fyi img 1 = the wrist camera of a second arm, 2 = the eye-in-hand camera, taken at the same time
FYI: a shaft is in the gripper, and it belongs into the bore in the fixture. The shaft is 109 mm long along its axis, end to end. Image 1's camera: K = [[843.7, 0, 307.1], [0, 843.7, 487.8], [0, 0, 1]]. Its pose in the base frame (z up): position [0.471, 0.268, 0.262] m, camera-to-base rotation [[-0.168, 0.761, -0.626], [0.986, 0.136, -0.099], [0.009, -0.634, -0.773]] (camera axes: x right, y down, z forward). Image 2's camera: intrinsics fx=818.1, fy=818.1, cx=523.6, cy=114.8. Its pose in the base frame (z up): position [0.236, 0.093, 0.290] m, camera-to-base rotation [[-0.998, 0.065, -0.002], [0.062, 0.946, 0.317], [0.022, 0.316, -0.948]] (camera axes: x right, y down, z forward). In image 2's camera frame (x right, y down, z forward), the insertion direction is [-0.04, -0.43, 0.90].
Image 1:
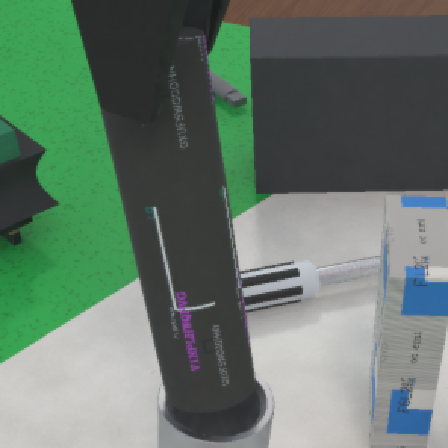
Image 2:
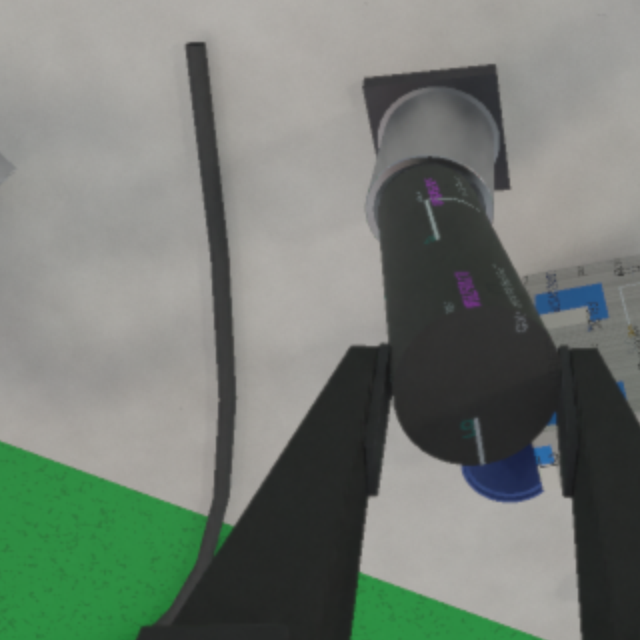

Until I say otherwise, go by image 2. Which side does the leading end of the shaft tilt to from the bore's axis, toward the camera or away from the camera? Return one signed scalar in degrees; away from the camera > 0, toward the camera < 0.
17

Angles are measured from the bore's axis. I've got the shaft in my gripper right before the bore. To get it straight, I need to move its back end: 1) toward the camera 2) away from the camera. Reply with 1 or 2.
2

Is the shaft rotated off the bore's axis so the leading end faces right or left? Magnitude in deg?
7° left

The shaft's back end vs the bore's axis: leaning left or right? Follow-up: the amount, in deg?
7° right

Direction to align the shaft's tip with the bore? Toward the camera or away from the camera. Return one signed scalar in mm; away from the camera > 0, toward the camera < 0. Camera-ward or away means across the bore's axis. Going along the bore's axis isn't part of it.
2.4

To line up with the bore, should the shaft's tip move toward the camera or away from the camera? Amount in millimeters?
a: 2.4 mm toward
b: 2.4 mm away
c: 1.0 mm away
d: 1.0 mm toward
b
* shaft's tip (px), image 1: (211, 387)
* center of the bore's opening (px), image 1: (216, 399)
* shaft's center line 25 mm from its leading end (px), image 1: (198, 322)
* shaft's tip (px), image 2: (428, 214)
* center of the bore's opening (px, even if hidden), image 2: (429, 212)
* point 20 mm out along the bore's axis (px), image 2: (425, 248)
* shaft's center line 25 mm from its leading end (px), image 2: (436, 239)
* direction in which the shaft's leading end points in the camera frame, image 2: [-0.20, -0.17, 0.96]
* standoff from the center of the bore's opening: 5.0 mm
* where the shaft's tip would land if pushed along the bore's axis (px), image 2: (430, 205)
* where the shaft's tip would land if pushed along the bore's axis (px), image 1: (210, 397)
